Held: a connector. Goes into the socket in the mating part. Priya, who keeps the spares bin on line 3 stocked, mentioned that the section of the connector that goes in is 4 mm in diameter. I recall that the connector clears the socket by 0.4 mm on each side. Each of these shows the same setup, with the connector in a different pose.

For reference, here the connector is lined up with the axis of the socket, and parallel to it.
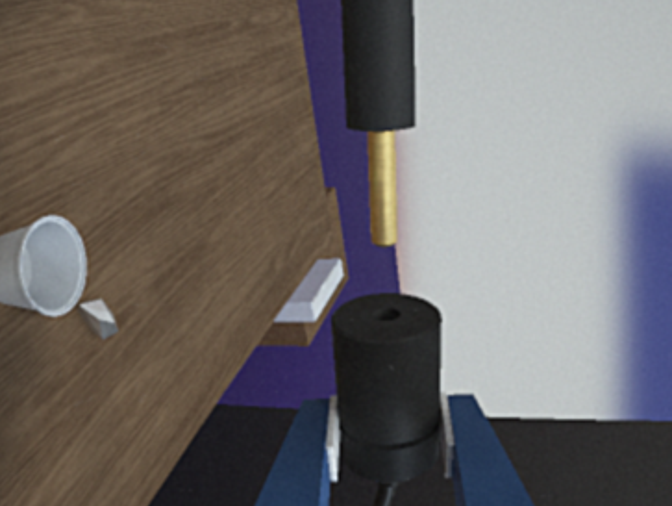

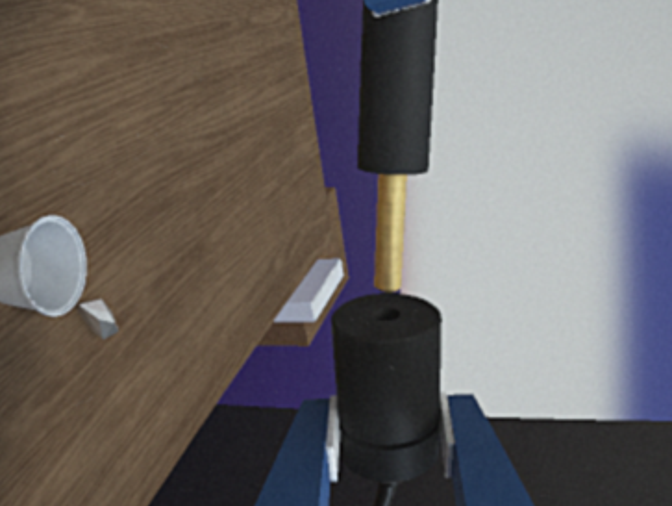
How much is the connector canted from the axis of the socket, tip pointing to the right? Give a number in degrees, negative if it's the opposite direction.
-4
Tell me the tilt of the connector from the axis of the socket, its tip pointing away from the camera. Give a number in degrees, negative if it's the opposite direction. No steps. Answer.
-2
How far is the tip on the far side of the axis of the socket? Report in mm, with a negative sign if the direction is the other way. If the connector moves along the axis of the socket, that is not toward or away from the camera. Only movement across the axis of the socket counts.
-4.8
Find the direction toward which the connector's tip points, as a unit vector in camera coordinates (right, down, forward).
[-0.04, 0.89, 0.45]

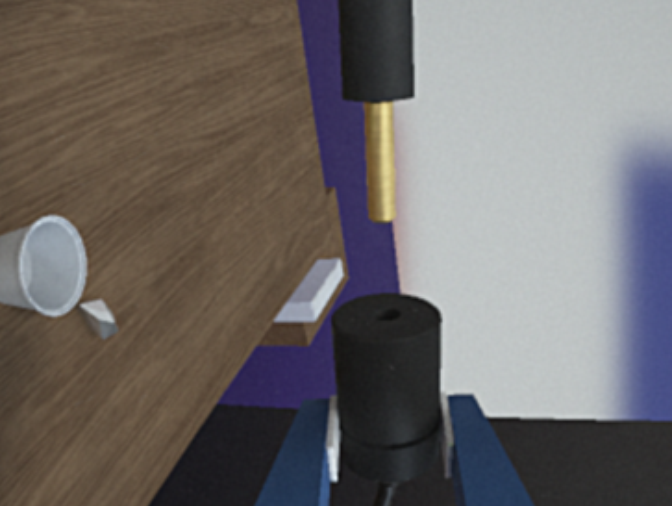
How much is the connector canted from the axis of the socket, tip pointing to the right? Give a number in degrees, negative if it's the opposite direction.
0
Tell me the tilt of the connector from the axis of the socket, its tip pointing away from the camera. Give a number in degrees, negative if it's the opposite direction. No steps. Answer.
0
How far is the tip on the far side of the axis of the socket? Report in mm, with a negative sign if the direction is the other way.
-2.2
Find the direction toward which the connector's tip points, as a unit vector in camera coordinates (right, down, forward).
[0.03, 0.87, 0.49]

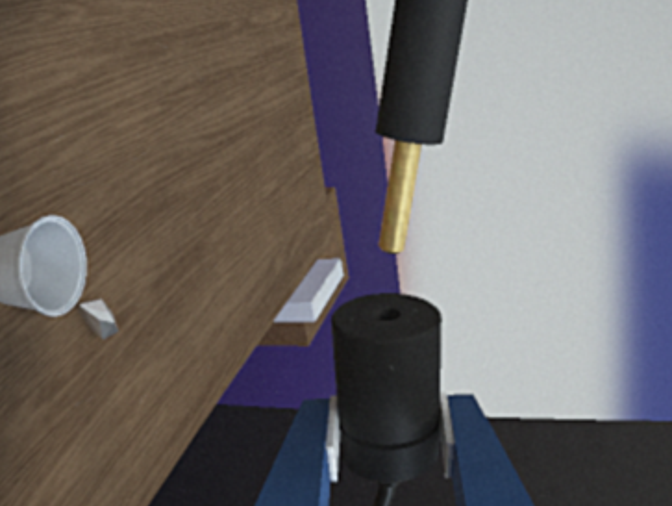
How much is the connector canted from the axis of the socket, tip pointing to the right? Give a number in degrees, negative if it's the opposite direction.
-10
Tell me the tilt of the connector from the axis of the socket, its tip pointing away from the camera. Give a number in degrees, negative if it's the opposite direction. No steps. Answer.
1
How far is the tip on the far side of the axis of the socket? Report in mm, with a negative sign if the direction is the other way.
1.1
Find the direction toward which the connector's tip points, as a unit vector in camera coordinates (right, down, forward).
[-0.14, 0.85, 0.50]
